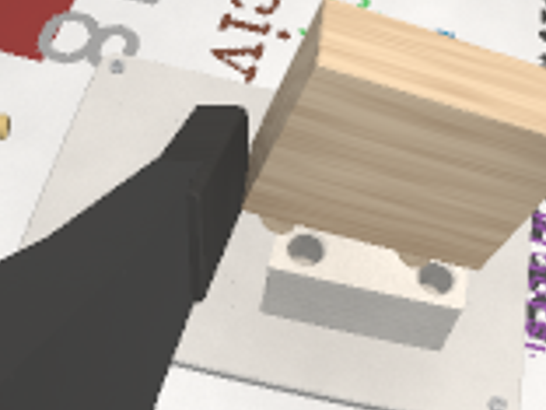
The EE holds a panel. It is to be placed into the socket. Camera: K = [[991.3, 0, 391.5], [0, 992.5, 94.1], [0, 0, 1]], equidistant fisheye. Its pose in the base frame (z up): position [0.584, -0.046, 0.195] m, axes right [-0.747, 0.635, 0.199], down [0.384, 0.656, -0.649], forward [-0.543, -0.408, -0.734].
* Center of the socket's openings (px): x=371, y=262
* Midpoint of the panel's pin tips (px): x=345, y=237
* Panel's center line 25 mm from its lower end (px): x=397, y=163
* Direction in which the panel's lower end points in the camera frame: [-0.39, 0.61, 0.69]
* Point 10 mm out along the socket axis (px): x=380, y=236
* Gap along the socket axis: 14.7 mm
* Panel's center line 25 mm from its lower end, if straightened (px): x=369, y=158
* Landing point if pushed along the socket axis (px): x=334, y=275
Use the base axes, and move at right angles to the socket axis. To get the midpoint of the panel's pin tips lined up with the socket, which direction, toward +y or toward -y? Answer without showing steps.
+y
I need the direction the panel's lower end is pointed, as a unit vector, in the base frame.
[0.15, -0.13, -0.98]
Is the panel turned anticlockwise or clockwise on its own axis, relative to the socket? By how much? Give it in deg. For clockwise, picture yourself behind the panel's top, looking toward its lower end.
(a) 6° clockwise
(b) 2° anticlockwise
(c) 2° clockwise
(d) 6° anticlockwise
d
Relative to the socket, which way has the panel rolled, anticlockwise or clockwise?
Anticlockwise
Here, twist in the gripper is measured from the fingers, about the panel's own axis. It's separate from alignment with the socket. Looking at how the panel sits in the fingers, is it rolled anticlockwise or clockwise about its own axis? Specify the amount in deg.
0°
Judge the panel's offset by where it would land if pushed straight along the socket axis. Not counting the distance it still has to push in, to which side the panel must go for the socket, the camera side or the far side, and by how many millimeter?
To the far side, 6.0 mm.
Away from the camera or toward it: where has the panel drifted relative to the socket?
Toward it
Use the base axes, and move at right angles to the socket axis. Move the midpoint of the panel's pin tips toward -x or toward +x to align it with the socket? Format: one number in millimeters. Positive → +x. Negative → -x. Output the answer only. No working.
-8.6
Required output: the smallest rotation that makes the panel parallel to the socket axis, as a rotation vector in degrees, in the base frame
[7, 8, 0]
